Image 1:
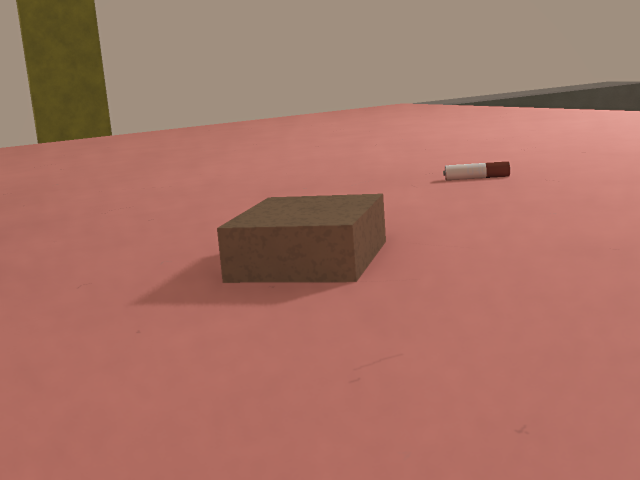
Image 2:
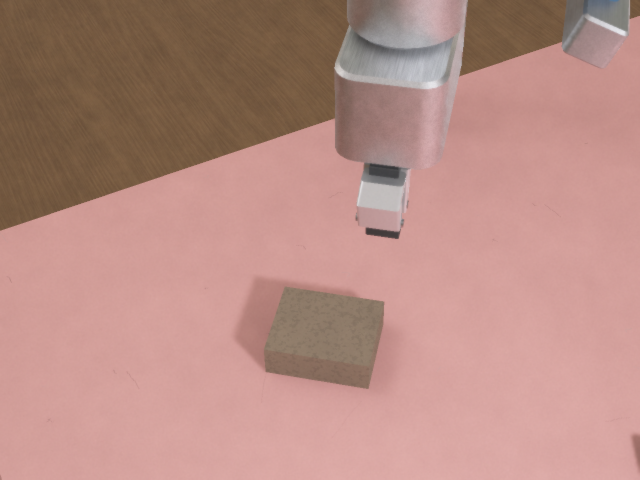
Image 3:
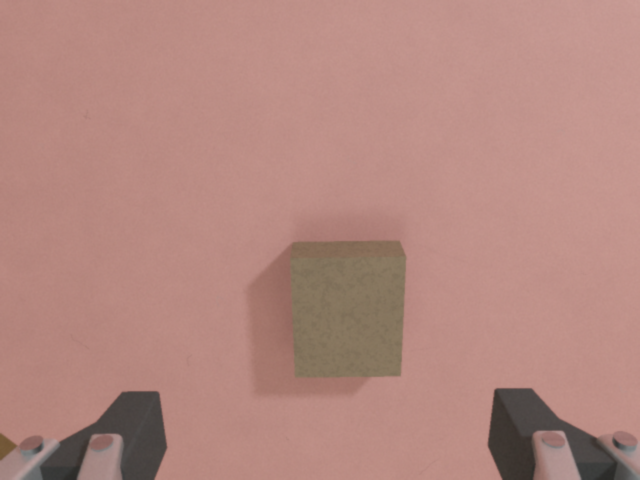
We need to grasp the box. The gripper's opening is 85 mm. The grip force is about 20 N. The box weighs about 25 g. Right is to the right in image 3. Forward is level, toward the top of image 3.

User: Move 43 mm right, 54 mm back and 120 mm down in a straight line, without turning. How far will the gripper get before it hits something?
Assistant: All the way
